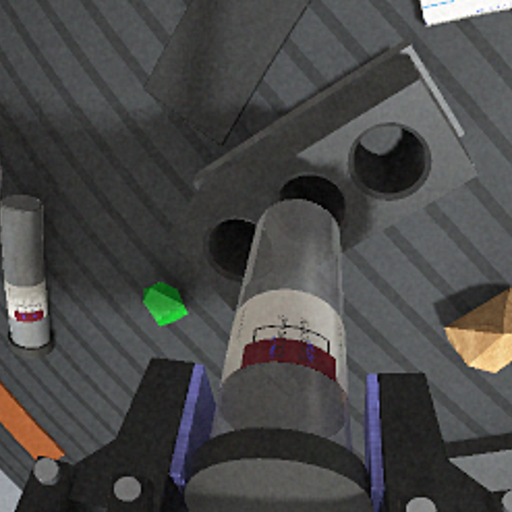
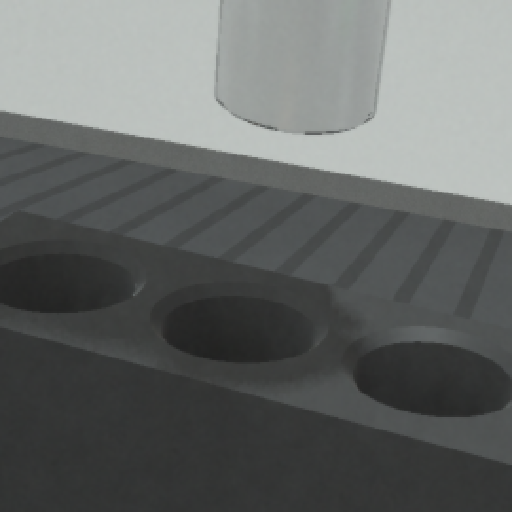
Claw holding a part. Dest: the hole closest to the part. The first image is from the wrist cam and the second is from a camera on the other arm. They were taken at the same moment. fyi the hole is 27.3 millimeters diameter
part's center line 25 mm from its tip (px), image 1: (293, 280)
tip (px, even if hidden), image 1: (297, 235)
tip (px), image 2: (295, 105)
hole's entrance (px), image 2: (239, 319)
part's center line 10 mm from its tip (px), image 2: (301, 45)
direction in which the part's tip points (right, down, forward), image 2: [-0.11, 0.81, 0.58]
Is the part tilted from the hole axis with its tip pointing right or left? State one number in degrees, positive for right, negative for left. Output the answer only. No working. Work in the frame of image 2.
-2
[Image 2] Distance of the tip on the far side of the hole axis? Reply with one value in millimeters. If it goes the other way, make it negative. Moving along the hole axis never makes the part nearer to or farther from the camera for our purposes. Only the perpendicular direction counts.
5.5
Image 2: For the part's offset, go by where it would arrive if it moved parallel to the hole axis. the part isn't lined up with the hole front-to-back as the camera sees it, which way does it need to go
forward, toward the camera
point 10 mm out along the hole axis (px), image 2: (242, 267)
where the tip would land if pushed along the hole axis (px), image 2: (283, 308)
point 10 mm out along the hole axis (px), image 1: (308, 221)
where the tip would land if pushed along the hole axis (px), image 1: (308, 187)
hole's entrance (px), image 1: (310, 209)
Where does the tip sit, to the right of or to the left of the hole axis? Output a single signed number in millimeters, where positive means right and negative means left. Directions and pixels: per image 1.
-2.4
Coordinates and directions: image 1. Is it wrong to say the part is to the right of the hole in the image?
Yes
